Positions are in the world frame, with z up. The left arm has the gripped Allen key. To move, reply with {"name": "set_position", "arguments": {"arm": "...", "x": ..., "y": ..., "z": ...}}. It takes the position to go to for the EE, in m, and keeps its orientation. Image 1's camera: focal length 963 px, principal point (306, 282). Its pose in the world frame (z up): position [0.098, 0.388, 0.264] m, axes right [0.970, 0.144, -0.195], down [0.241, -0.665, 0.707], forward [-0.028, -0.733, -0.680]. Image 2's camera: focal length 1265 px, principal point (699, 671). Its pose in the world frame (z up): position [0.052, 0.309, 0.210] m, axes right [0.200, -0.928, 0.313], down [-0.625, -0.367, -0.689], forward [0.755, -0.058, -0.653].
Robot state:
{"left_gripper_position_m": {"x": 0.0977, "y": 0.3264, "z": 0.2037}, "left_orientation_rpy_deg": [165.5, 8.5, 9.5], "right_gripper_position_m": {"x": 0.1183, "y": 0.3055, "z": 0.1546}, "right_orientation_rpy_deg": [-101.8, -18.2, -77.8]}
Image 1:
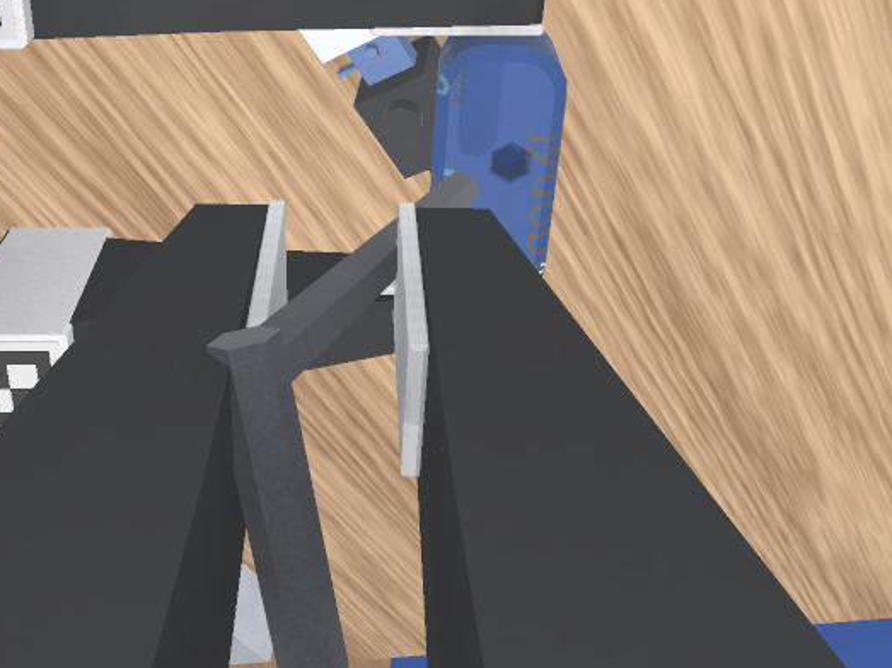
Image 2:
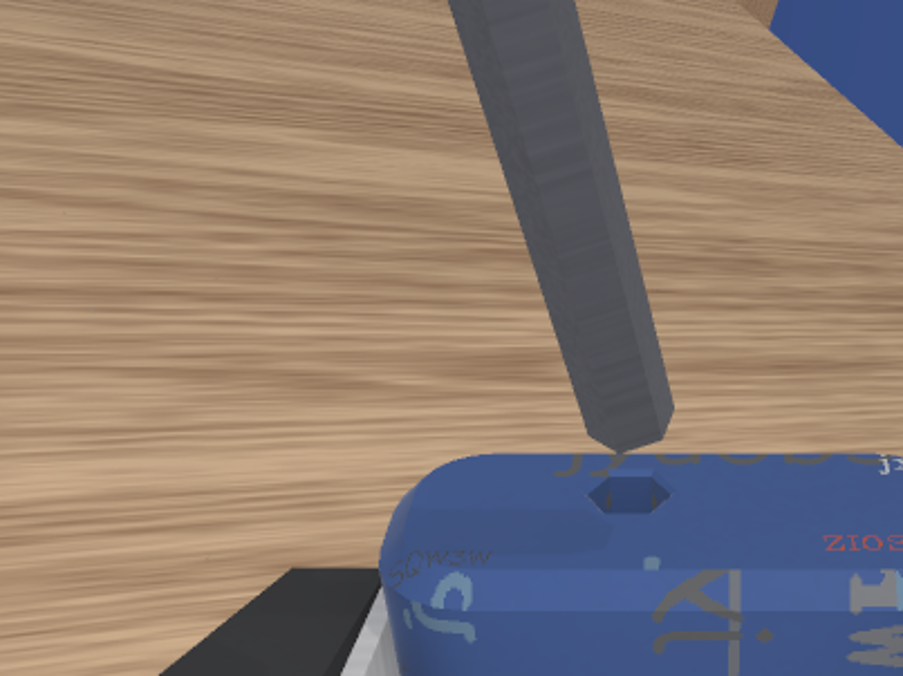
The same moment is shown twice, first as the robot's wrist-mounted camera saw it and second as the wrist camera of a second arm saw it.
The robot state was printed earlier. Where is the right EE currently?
{"x": 0.1183, "y": 0.3055, "z": 0.1546}

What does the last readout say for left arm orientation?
[165.5, 8.5, 9.5]

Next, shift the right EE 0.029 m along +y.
{"name": "set_position", "arguments": {"arm": "right", "x": 0.1183, "y": 0.3345, "z": 0.1546}}

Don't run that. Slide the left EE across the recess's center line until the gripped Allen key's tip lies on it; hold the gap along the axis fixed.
{"name": "set_position", "arguments": {"arm": "left", "x": 0.1037, "y": 0.3283, "z": 0.2031}}
